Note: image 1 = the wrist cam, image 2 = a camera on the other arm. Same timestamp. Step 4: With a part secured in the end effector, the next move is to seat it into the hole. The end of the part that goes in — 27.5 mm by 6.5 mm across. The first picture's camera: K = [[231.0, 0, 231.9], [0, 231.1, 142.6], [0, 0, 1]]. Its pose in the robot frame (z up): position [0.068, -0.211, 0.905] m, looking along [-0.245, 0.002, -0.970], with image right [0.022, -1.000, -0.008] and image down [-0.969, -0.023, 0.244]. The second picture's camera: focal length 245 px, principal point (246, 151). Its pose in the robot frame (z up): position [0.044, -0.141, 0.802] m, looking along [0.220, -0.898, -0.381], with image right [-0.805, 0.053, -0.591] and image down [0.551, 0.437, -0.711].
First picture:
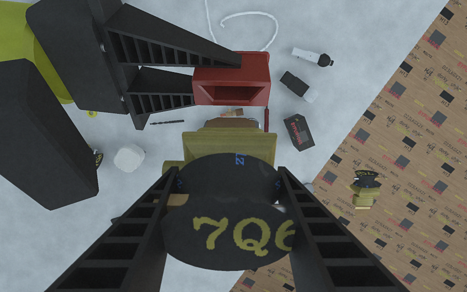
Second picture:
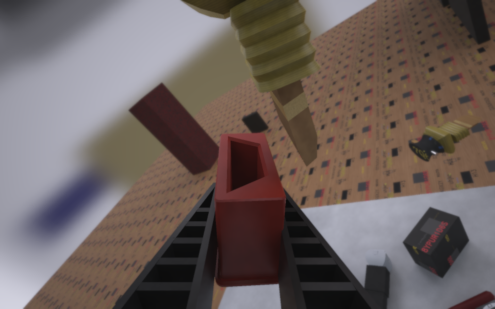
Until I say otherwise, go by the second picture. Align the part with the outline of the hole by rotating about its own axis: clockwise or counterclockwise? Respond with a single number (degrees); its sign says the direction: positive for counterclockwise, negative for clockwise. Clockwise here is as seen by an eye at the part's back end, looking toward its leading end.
0

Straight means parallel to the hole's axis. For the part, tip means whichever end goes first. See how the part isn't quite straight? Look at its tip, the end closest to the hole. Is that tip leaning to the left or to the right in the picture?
Right

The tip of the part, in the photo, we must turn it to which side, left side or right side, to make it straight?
left

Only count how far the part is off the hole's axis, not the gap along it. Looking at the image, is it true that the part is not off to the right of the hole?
No

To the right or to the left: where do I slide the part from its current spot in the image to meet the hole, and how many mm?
To the left, 19 mm

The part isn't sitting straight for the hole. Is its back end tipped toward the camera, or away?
Toward

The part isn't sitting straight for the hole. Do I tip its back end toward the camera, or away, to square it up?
Away

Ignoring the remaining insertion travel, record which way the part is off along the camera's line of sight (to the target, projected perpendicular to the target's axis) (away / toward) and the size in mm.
Away, 4 mm

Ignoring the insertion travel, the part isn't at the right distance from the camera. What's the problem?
It's too far from the camera.
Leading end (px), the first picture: (231, 120)
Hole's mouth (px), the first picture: (231, 94)
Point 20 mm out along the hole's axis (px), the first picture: (230, 119)
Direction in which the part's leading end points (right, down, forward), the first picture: [0.01, -0.47, 0.88]
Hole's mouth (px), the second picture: (245, 158)
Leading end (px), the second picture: (305, 151)
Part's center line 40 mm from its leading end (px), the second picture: (260, 19)
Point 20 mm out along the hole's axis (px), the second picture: (245, 95)
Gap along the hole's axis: 2 mm
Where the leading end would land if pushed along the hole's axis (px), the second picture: (304, 156)
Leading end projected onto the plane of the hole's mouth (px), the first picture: (231, 118)

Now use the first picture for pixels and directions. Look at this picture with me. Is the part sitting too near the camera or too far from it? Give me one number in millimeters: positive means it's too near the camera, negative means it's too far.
-19 mm
